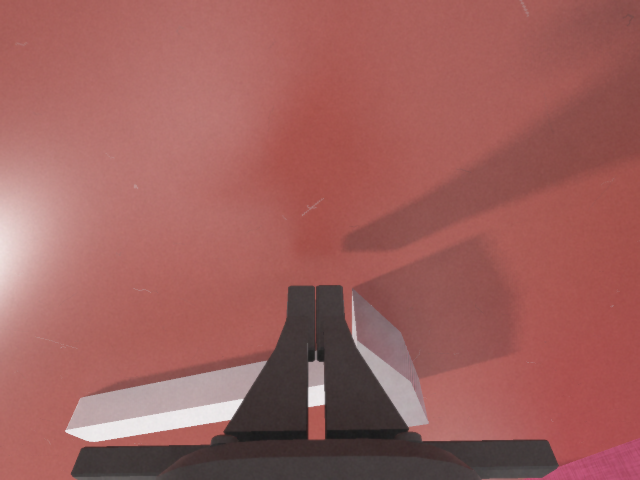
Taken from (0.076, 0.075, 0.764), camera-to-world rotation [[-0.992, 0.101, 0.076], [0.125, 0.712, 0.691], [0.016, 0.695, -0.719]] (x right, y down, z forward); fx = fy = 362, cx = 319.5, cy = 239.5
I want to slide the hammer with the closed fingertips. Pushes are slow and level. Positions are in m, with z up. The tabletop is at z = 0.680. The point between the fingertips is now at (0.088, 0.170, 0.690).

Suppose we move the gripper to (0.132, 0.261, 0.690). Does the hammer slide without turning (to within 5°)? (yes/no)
no

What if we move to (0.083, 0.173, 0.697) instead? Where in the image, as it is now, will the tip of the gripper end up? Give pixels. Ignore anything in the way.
(330, 315)
